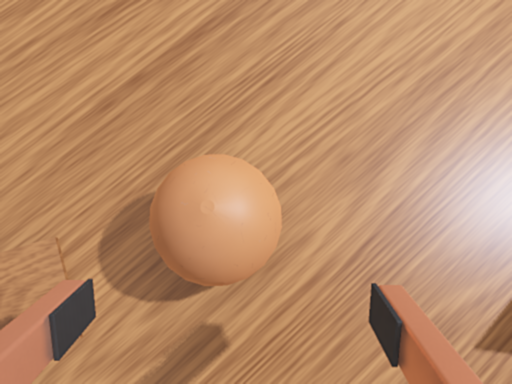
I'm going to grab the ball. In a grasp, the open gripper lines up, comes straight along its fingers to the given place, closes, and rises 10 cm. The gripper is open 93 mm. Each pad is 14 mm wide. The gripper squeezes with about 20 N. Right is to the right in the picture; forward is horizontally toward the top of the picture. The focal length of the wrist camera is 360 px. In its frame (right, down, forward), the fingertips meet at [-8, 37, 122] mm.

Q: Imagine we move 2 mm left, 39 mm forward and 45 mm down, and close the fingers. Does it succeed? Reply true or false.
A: true
